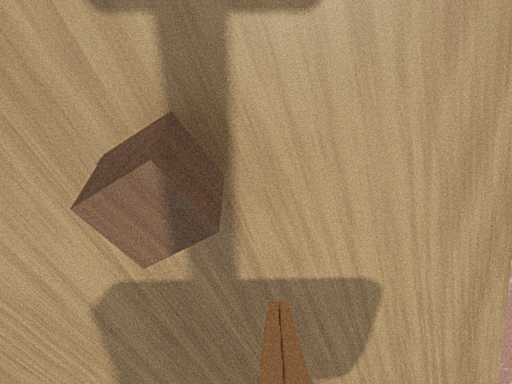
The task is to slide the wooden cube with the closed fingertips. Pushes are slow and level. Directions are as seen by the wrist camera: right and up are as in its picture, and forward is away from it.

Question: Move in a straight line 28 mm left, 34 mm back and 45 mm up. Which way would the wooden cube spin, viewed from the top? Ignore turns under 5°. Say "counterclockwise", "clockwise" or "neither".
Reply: counterclockwise

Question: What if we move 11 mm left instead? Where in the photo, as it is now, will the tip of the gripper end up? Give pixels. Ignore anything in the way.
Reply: (246, 304)
